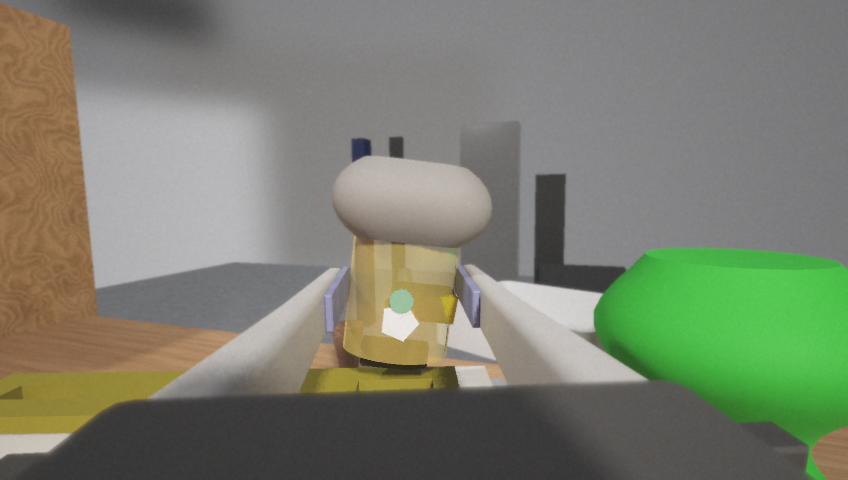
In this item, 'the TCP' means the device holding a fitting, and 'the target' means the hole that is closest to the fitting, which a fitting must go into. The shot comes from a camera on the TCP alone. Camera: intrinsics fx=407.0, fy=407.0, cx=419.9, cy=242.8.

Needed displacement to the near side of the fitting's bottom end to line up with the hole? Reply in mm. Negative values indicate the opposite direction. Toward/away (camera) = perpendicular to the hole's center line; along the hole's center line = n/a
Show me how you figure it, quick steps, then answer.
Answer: Lower end at (392, 364), hole at (395, 385)
Gap along the axis ≈ 6.4 mm
Pushed straight in, it lands at (393, 380)
Its miss has a component of 5.6 px to the far side
Scale that way ≈ 1.12 px/mm
Offset = 5.6 / 1.12 = 5.0 mm
Answer: 5.0
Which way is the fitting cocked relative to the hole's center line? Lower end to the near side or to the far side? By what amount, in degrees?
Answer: Near side, 1°
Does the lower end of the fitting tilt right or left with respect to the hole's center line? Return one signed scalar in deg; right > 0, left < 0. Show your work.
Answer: Lower end at (392, 364)
50 mm back along its center line: (407, 240)
If it were straight, that would be at (390, 240)
The difference has a component of 17.1 px right
At about 2.58 px/mm, that's 17.1 / 2.58 = 6.6 mm
Its tail end leans asin(6.6 / 50) = 8° that way, so its lower end points left
Answer: -8
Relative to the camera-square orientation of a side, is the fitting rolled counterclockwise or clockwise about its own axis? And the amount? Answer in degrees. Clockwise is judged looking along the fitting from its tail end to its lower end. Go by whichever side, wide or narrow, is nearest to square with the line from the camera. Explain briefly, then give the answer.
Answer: Across its lower end, its midline runs from (361, 361) to (423, 367)
Square to the camera, that would run from (361, 361) to (423, 368)
So it's rolled about 1° counterclockwise
Answer: Counterclockwise, 1°
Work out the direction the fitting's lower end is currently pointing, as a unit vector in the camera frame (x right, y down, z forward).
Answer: [-0.12, 0.99, 0.08]
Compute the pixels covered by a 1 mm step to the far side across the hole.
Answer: 1.2
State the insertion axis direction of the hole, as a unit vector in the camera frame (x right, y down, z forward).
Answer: [0.01, 0.99, 0.10]
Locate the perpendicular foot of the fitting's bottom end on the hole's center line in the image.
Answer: (394, 370)
